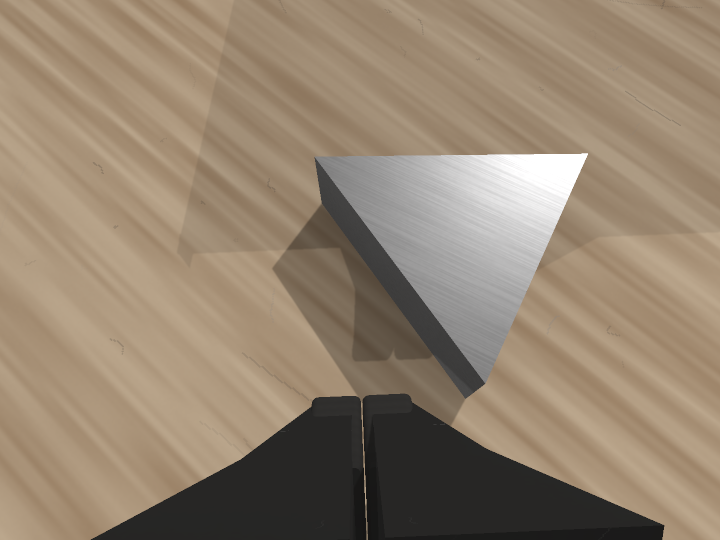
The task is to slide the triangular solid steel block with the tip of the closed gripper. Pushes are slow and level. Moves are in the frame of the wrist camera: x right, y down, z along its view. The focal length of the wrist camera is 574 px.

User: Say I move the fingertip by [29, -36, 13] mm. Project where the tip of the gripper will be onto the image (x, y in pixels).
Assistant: [514, 225]

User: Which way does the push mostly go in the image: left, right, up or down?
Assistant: up

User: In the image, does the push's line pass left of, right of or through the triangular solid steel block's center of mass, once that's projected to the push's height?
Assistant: Right of it

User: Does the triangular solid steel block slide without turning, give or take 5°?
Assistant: No.
